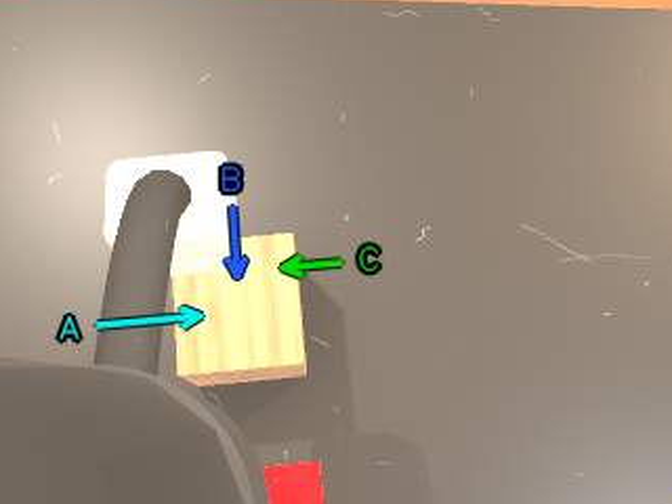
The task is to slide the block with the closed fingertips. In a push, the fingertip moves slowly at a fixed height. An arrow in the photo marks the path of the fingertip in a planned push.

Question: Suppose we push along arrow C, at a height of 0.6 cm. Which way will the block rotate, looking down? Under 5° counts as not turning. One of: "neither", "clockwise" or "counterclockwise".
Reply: counterclockwise
